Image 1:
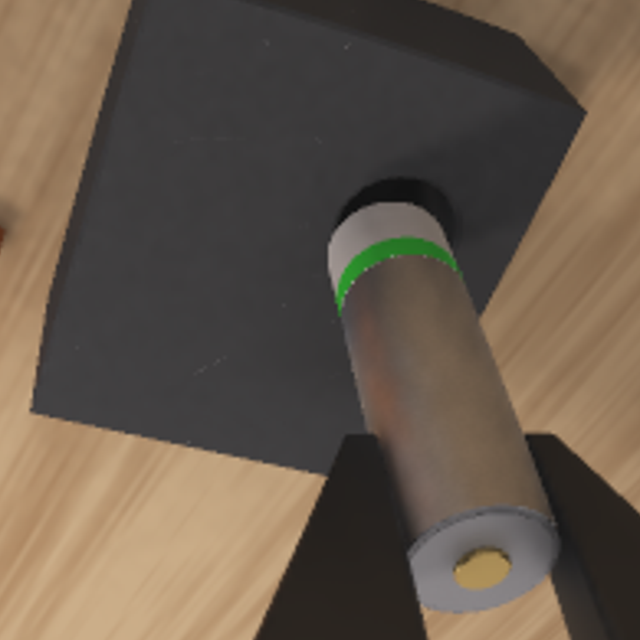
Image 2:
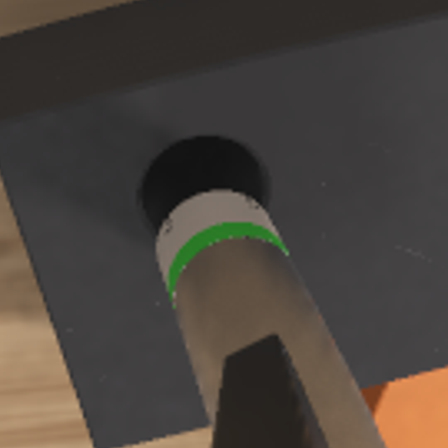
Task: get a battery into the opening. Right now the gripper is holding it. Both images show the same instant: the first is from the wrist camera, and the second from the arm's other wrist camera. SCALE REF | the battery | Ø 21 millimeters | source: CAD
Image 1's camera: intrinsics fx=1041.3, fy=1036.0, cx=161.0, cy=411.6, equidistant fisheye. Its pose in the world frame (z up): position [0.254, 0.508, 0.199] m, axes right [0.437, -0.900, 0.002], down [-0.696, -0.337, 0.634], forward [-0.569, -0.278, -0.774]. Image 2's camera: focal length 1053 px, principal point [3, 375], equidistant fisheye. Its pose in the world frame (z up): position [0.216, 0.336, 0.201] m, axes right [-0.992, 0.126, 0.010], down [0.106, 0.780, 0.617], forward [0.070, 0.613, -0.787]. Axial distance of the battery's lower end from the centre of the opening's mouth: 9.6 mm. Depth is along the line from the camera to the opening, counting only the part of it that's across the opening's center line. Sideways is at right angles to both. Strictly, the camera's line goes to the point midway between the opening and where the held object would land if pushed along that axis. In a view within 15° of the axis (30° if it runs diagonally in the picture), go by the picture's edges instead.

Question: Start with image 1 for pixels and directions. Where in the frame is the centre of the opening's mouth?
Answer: [397, 234]
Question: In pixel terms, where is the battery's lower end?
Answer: [386, 252]
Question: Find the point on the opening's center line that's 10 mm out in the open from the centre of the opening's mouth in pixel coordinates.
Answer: [408, 262]
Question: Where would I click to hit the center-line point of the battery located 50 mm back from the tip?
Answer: [449, 452]
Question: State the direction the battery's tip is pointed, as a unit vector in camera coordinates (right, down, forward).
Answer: [-0.01, -0.67, 0.74]
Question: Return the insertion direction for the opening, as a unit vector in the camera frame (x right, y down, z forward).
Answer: [0.00, -0.63, 0.77]
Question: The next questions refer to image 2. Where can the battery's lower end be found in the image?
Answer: [215, 243]
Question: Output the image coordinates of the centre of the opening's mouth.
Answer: [204, 194]
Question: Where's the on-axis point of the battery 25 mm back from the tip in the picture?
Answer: [248, 322]
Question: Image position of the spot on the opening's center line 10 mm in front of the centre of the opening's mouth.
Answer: [214, 222]
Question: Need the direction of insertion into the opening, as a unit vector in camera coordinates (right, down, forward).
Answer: [-0.01, -0.62, 0.79]
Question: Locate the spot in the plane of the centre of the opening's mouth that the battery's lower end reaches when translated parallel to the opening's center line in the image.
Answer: [205, 216]
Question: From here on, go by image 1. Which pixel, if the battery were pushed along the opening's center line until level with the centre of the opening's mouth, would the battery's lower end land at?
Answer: [377, 225]
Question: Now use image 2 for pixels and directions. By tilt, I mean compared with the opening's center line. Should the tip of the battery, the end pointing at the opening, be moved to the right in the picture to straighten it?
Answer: Yes
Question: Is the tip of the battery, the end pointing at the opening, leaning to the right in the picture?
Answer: No
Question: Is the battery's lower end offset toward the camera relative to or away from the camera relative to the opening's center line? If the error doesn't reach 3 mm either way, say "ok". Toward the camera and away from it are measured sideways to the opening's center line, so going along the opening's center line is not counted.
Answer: away
